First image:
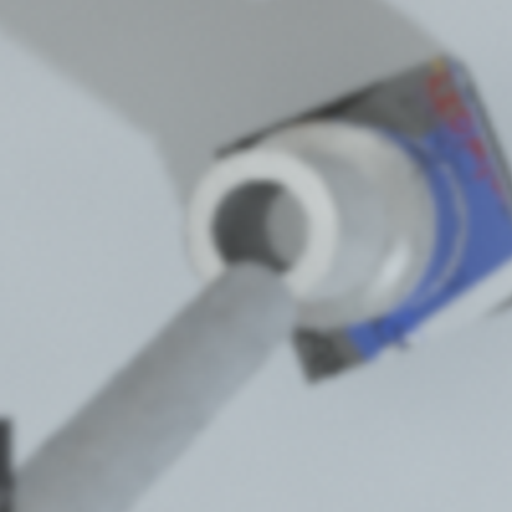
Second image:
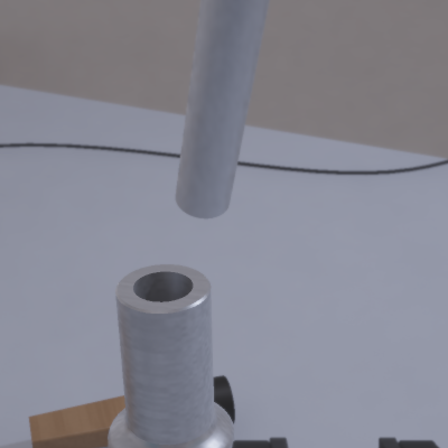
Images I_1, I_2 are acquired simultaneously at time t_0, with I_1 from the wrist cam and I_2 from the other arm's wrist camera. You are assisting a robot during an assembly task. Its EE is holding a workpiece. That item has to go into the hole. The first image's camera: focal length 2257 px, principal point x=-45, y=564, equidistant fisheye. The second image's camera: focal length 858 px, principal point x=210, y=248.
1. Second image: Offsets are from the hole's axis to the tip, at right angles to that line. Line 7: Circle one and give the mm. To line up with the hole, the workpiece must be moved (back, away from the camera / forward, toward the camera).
Back, away from the camera, 2.8 mm
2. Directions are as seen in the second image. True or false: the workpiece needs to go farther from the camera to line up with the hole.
True
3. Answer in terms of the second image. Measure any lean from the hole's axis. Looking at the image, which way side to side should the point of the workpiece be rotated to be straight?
Right
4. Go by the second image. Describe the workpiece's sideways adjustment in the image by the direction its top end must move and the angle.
Left, 7.3°
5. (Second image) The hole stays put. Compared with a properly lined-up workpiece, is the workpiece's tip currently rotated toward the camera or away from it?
The tip is rotated 19.9° away from the camera.
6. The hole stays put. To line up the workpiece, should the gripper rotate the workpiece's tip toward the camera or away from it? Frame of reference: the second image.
Rotate the tip 19.9° toward the camera.
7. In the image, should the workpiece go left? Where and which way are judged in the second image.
Yes
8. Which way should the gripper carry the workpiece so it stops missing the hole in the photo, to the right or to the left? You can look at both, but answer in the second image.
It should carry it to the left.
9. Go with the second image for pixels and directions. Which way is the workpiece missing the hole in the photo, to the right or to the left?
It's missing it to the right.
